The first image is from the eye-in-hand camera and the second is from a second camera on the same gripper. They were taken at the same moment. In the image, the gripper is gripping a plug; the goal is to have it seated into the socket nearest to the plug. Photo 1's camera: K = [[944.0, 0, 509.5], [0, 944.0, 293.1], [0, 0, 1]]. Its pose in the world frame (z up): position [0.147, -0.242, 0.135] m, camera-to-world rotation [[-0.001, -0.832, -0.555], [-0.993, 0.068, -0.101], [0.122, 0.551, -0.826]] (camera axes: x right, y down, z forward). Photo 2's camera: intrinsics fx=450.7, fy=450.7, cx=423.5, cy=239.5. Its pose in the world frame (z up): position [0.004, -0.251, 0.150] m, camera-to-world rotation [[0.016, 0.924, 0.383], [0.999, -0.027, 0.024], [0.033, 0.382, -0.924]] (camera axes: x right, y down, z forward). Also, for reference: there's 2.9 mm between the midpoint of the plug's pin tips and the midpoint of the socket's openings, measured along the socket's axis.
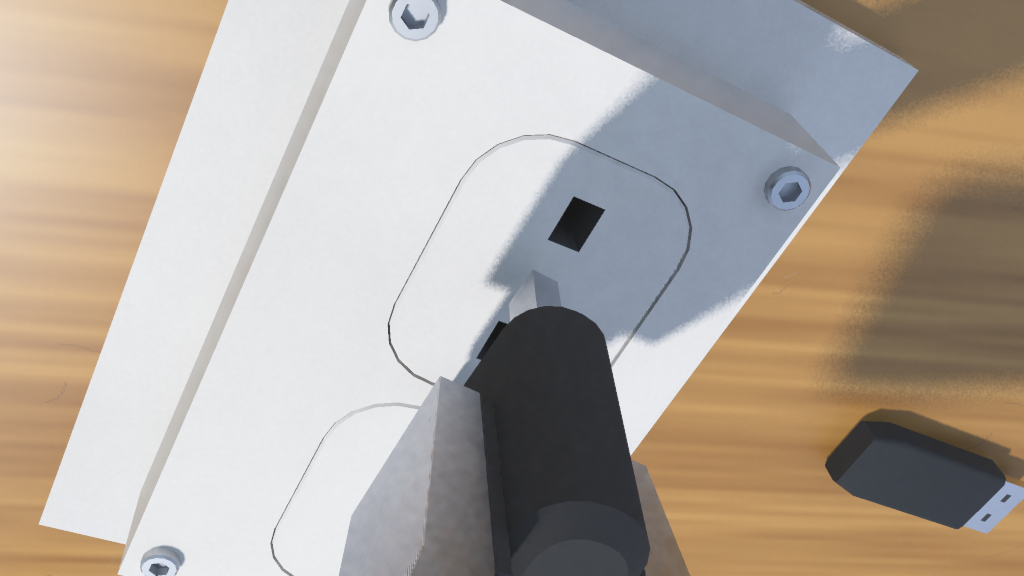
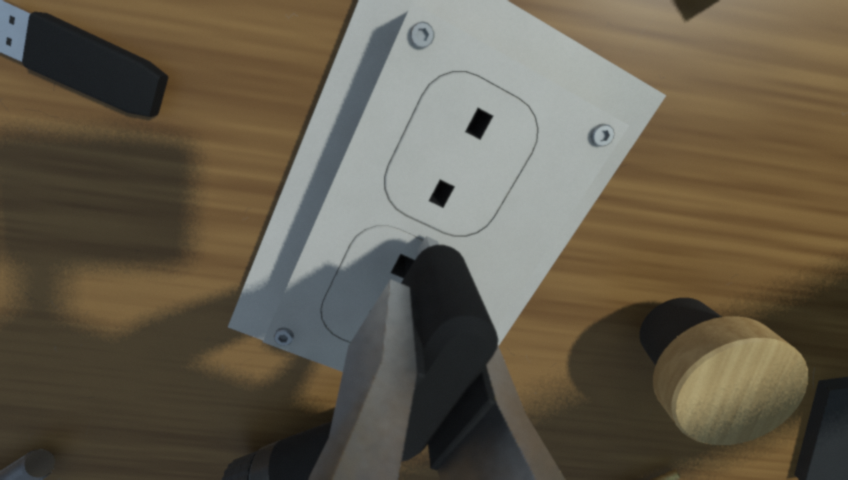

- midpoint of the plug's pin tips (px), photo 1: x=492, y=348
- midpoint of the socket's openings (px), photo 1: x=538, y=287
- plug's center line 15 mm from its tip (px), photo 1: x=495, y=414
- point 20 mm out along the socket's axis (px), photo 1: x=561, y=375
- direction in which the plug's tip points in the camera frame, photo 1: [-0.04, -0.53, 0.85]
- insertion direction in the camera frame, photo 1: [-0.12, -0.55, 0.83]
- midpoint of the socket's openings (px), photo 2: x=387, y=294
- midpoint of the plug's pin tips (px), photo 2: x=408, y=275
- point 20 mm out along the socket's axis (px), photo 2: x=384, y=331
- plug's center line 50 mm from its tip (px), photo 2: x=430, y=395
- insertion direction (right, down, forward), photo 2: [-0.03, -0.38, 0.92]
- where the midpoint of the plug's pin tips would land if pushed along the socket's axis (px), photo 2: x=408, y=271
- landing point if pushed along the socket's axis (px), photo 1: x=490, y=335

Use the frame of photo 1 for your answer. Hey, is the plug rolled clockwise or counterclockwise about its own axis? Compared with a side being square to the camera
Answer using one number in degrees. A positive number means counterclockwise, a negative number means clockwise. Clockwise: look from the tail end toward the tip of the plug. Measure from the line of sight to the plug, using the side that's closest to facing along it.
-32

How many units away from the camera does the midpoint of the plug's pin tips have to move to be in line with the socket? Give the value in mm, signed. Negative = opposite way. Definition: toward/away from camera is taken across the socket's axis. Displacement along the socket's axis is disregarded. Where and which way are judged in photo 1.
-7

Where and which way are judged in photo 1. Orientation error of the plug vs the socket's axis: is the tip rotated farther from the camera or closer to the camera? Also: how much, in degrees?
farther, 3°

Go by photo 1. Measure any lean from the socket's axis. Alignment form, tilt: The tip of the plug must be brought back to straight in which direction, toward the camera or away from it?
The tip must be brought back 3° toward the camera.

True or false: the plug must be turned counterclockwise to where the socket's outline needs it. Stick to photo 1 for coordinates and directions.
True

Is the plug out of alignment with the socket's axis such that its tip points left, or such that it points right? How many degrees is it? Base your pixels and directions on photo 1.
right, 5°

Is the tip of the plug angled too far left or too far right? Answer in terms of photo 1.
Too far right
